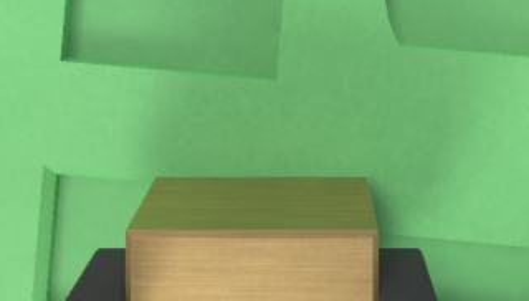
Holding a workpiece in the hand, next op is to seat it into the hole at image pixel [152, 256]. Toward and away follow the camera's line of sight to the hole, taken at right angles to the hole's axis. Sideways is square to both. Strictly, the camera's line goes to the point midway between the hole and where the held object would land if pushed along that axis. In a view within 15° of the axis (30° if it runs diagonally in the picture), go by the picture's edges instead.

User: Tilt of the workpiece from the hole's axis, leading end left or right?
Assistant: Left
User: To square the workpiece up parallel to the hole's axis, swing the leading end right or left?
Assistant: Right
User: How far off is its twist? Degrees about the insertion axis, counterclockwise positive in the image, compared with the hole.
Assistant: +5
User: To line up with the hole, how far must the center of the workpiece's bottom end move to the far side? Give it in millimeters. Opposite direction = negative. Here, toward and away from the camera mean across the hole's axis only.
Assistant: 9.9
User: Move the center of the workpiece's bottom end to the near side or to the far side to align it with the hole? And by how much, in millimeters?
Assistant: Far side, 9.9 mm
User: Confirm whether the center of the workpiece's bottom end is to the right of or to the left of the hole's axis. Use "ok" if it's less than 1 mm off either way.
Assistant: Right
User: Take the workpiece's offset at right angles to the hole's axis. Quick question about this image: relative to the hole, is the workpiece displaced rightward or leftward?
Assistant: It's displaced rightward.
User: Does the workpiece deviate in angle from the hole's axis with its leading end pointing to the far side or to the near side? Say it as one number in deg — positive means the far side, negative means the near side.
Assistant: 1
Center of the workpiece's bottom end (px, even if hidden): x=261, y=243
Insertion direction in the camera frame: [0.03, 0.00, 1.00]
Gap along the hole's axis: 2.1 mm
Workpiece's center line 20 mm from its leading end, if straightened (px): x=251, y=289
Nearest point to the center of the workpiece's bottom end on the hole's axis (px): x=150, y=260
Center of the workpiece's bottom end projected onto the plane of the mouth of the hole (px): x=262, y=239
